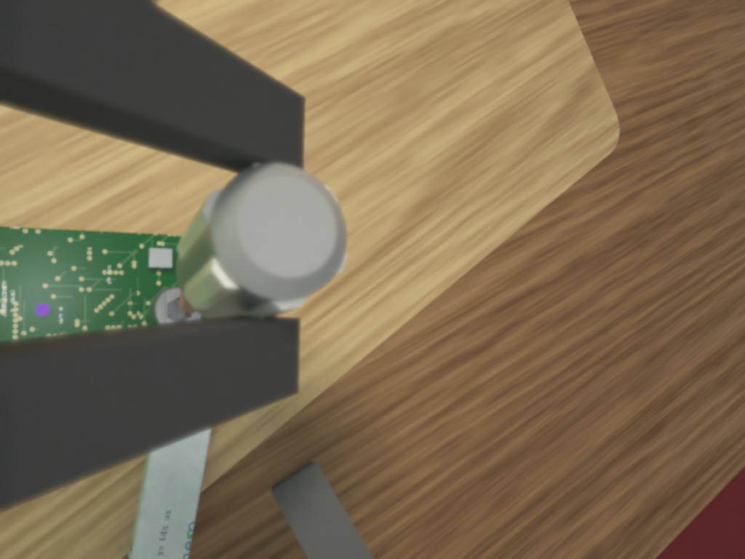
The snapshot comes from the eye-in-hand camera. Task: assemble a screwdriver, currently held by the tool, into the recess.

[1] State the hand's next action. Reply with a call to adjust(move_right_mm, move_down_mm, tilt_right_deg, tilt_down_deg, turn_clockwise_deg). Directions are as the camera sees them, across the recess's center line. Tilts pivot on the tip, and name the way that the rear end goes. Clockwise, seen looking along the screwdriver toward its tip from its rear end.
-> adjust(-1.2, 2.8, 3, 8, 0)
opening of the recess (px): (179, 310)
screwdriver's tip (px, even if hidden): (191, 301)
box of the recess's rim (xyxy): [166, 297, 191, 323]
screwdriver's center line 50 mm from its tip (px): (228, 272)
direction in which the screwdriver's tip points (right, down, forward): [-0.43, 0.15, 0.89]
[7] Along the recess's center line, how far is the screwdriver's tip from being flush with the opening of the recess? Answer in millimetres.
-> Unclear from nearly end-on: probably 1 to 21 mm. A side view would help.
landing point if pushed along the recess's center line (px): (183, 300)
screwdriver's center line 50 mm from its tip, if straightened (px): (243, 303)
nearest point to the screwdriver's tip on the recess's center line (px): (186, 311)
